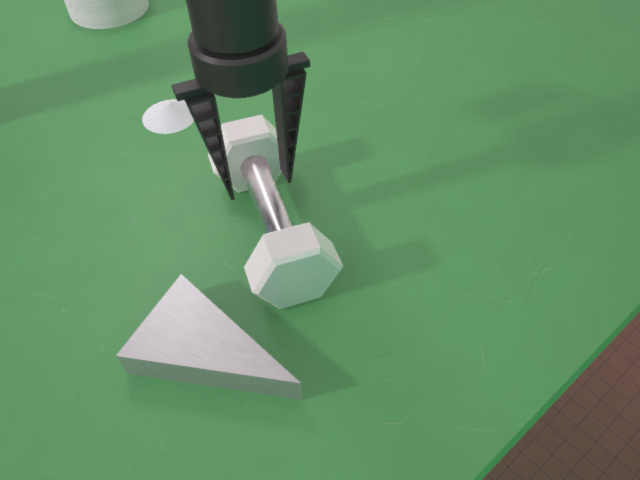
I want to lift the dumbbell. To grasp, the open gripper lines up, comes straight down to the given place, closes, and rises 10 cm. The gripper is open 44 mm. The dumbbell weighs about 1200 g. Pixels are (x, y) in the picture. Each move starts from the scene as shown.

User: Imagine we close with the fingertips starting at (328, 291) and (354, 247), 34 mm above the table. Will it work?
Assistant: No.

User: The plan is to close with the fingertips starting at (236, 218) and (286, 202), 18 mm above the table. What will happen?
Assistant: It's held firmly, and lifts cleanly.

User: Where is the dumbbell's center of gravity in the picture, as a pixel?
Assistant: (269, 205)

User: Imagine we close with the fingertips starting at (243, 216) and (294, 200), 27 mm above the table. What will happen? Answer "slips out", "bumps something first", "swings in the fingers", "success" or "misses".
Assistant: success
